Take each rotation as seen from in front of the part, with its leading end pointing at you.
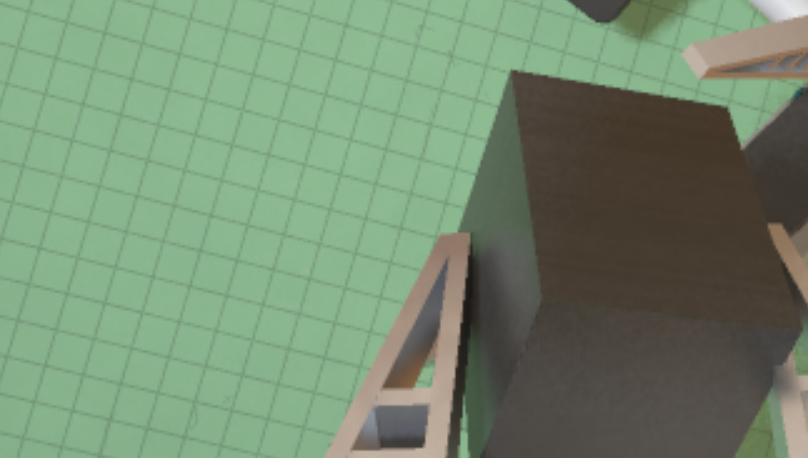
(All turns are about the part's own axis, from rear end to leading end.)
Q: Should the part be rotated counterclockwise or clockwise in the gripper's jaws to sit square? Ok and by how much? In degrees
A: clockwise, 19°
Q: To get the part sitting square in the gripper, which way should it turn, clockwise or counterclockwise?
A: clockwise
